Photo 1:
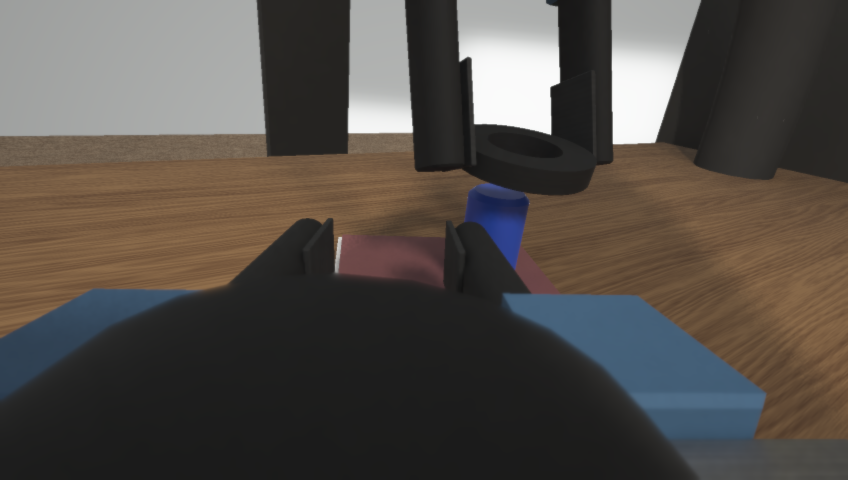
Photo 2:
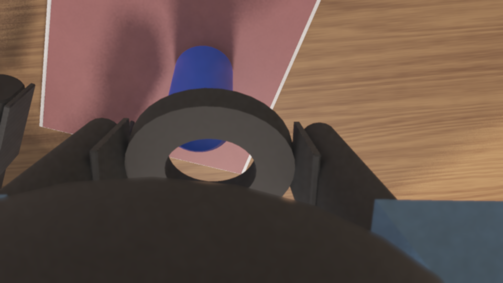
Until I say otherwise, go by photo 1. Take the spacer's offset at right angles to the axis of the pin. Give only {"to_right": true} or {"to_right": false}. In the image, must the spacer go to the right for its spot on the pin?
{"to_right": false}
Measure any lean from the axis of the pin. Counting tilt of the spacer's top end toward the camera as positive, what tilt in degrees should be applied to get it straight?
-5.3°
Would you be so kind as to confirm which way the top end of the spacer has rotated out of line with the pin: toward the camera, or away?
Toward
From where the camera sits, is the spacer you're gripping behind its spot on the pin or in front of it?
Behind
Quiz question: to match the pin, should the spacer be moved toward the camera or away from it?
Toward it
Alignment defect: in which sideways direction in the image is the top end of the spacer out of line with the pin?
Right
